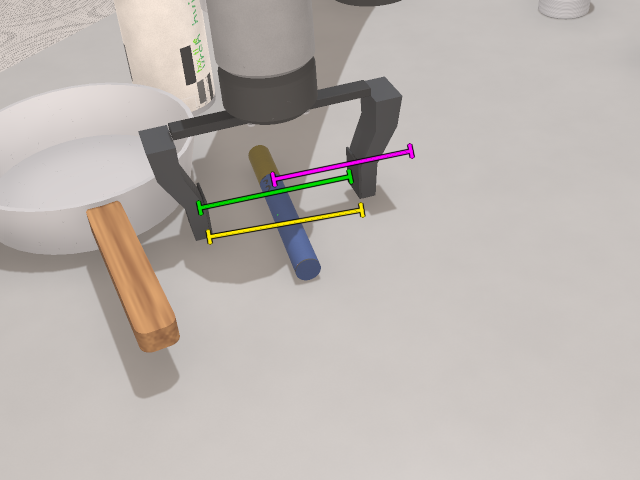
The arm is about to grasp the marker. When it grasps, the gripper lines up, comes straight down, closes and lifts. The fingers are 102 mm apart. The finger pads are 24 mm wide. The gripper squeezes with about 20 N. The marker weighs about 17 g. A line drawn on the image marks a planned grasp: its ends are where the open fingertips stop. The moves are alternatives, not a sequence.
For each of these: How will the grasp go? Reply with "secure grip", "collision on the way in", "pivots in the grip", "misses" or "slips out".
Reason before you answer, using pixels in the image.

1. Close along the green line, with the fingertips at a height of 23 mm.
Open fingertips: (199, 208) and (350, 176)
Way in: clear.
Between the pads: nothing. They close 7 mm short of it.
Answer: misses

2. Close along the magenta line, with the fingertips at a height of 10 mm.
Open fingertips: (273, 179) and (410, 151)
Way in: a finger hits the marker at (270, 174).
Answer: collision on the way in
